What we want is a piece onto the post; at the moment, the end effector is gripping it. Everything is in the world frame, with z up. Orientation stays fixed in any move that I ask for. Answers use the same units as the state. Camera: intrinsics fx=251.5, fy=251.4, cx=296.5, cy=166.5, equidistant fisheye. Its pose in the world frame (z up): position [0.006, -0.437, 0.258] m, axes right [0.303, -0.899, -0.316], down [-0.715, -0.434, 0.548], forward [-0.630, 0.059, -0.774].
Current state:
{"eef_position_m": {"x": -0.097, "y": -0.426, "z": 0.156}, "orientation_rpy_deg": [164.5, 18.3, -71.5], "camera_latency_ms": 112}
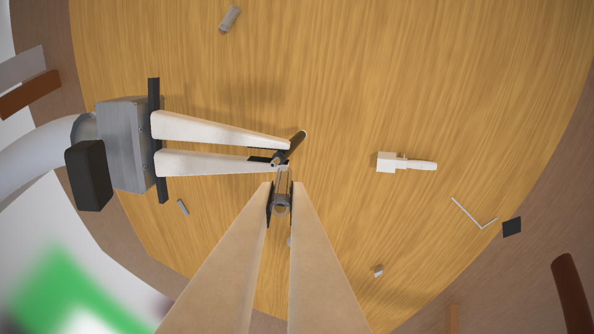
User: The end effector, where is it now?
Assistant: {"x": -0.097, "y": -0.426, "z": 0.156}
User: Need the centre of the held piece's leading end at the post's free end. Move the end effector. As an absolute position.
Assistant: {"x": -0.099, "y": -0.416, "z": 0.152}
